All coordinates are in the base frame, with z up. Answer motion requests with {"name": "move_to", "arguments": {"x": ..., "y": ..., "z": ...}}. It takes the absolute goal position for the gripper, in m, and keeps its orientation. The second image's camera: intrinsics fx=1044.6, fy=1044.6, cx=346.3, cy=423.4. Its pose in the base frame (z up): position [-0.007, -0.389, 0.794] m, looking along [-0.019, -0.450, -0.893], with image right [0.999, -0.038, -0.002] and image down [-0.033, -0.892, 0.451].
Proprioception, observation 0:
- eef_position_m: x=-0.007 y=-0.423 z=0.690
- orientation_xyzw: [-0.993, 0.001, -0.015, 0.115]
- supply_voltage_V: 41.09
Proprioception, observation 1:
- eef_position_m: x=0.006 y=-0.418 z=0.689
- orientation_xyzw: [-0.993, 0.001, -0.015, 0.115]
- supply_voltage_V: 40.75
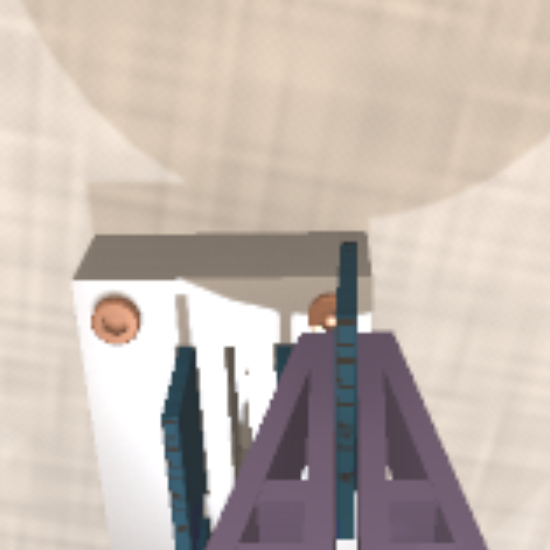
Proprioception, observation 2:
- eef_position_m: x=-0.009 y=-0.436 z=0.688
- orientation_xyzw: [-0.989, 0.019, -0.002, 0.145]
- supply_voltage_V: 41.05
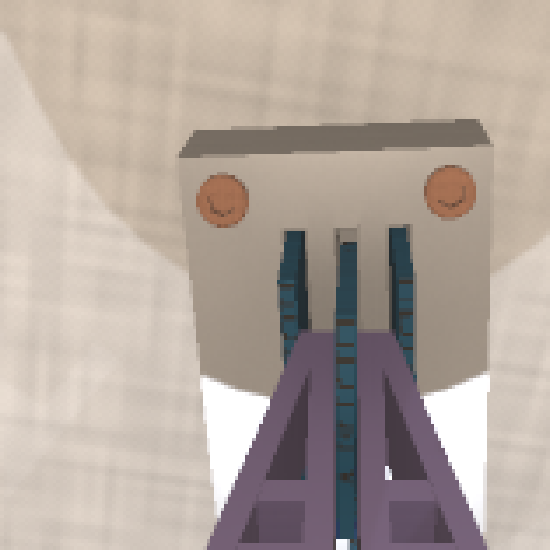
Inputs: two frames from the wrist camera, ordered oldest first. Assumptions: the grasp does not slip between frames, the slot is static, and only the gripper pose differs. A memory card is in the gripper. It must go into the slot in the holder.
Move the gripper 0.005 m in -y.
{"name": "move_to", "arguments": {"x": -0.009, "y": -0.441, "z": 0.688}}
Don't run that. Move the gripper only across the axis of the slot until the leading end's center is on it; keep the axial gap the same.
{"name": "move_to", "arguments": {"x": -0.009, "y": -0.437, "z": 0.688}}
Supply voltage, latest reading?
41.05 V
